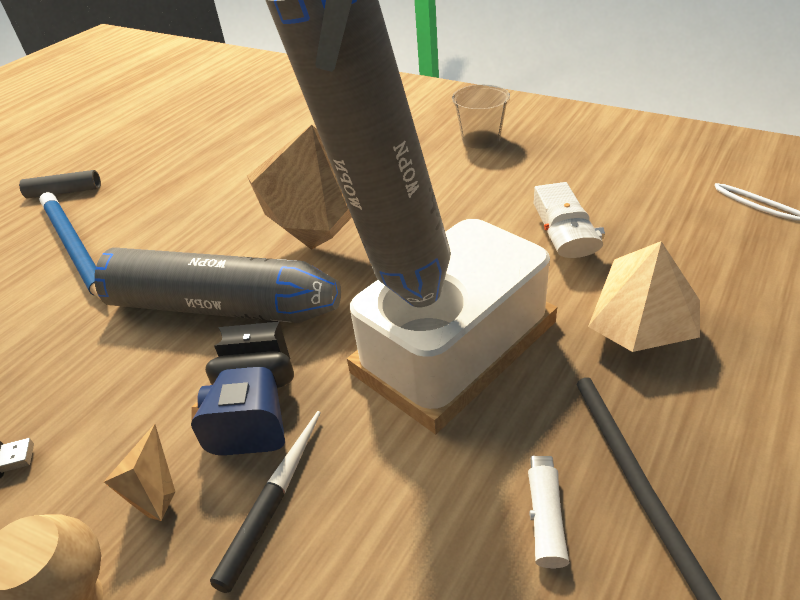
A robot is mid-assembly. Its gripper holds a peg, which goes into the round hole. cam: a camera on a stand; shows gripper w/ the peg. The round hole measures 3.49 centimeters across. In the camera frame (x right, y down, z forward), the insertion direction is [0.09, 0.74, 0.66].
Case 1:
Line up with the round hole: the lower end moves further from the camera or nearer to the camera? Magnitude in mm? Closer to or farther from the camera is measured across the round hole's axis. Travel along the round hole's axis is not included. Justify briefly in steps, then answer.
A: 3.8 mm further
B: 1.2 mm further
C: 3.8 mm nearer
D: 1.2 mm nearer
Lower end at (424, 295), round hole at (422, 298)
Gap along the axis ≈ 3.0 mm
Pushed straight in, it lands at (424, 300)
Its miss has a component of 1.9 px nearer to the camera
Scale that way ≈ 1.57 px/mm
Offset = 1.9 / 1.57 = 1.2 mm
Answer: B
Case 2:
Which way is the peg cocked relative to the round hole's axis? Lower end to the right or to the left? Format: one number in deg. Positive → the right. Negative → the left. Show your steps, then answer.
Lower end at (424, 295)
50 mm back along its center line: (390, 197)
If it were straight, that would be at (415, 194)
The difference has a component of 25.4 px to the left
At about 2.7 px/mm, that's 25.4 / 2.7 = 9.4 mm
Its rear end leans asin(9.4 / 50) = 11° that way, so its lower end points to the right
Answer: 11
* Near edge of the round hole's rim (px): (424, 327)
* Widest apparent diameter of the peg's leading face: 34 px
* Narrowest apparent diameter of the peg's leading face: 22 px
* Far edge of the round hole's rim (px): (420, 273)
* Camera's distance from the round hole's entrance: 27.1 cm
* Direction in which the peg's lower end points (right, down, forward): [0.27, 0.72, 0.64]
